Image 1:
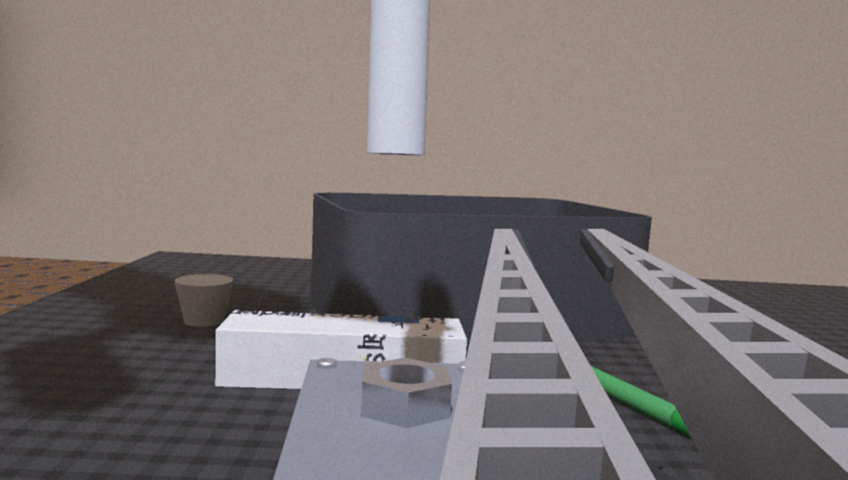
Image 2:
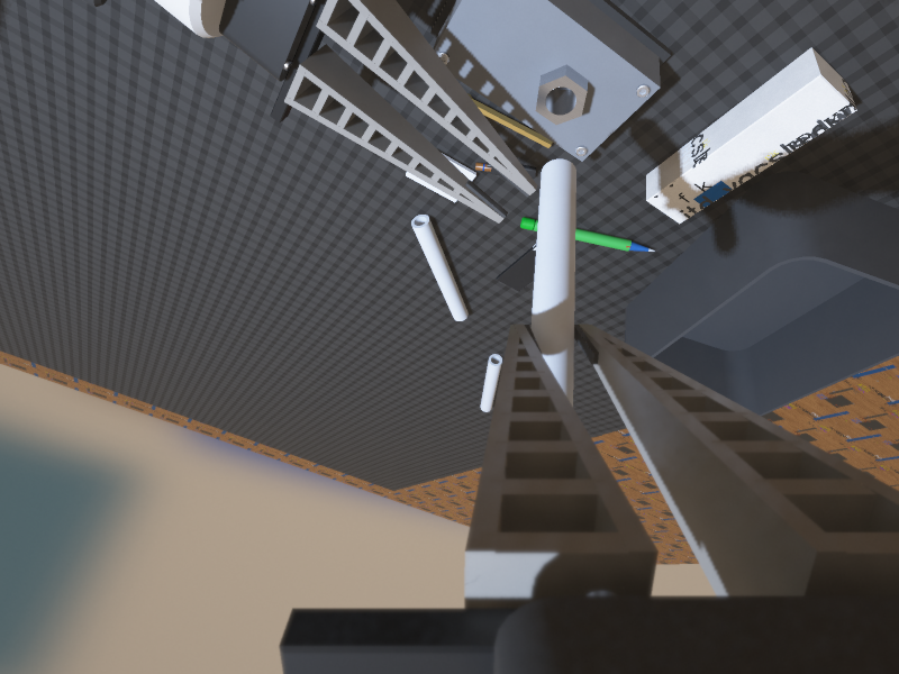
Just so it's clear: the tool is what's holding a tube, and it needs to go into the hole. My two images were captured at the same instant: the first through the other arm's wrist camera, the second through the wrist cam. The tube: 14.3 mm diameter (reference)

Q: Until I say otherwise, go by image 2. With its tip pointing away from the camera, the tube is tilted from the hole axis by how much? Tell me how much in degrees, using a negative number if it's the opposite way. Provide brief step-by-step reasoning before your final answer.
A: If it were straight, the tube would be seen about 40° from end-on
It's seen about 41° from end-on
Its back end leans 41 - 40 = 1° away from the camera, so its tip points toward the camera
Final answer: -1
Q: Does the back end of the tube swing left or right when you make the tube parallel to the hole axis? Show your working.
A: Tip at (558, 173)
50 mm back along its center line: (554, 266)
If it were straight, that would be at (547, 264)
The difference has a component of 7.3 px right
At about 2.79 px/mm, that's 7.3 / 2.79 = 2.6 mm
Its back end leans asin(2.6 / 50) = 3° that way, so its tip points left
Final answer: left
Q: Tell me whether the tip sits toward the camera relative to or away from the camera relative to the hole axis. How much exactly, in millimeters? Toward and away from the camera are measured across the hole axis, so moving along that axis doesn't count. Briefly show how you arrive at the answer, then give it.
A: Image 2: tip at (558, 173), hole at (560, 101)
Image 1: tip at (396, 153), hole at (406, 373)
Let g be the gap along the axis, d the offset away from image 2's camera, and s the offset to the right in image 2
s ≈ 3.0 mm
In image 2 it looks 26.9 mm out along the axis: 0.54 g + 0.84 d - 0.01 s = 26.9
In image 1 it looks 53.0 mm out along the axis: 0.94 g + 0.2 d + 0.27 s = 53.0
Solving: g = 56.4 mm, d = -4.2 mm
Final answer: 4.2 mm toward
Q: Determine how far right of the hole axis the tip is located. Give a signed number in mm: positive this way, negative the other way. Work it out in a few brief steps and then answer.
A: Tip at (558, 173), hole at (560, 101)
Gap along the axis ≈ 56.4 mm
Pushed straight in, it lands at (568, 93)
Its miss has a component of 6.4 px right
Scale that way ≈ 2.13 px/mm
Offset = 6.4 / 2.13 = 3.0 mm
Final answer: 3.0
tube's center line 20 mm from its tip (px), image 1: (398, 71)
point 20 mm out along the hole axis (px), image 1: (410, 298)
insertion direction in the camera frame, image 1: [-0.05, 0.99, 0.14]
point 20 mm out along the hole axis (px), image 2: (557, 127)
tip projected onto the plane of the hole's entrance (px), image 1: (385, 372)
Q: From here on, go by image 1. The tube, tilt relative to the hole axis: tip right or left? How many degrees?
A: 1° right
